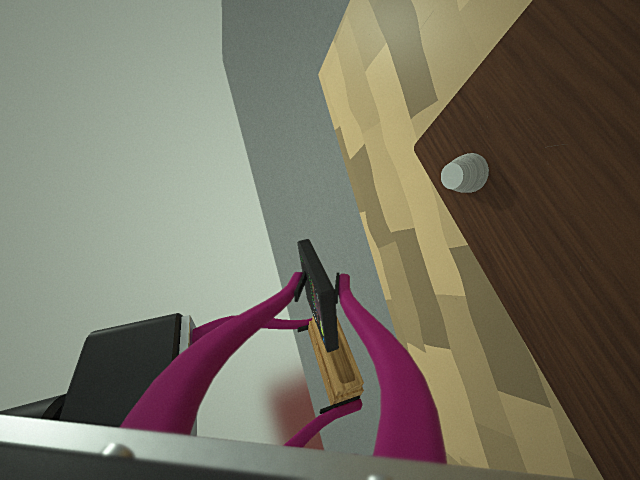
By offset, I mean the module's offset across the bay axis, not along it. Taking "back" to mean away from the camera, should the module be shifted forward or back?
forward
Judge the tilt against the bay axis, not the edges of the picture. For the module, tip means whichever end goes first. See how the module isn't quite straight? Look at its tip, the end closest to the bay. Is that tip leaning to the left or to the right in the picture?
Right
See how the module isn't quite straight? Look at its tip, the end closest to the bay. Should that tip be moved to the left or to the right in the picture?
Left
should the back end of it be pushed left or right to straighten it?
right
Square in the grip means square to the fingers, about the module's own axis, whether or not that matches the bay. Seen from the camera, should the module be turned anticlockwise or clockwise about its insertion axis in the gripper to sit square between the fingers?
Clockwise
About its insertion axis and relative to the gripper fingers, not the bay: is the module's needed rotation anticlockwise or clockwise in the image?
clockwise
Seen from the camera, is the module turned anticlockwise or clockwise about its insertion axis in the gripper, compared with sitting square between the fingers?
Anticlockwise
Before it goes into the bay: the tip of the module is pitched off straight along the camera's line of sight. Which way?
Toward the lens
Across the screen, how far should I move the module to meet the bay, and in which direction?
12.2 mm to the right
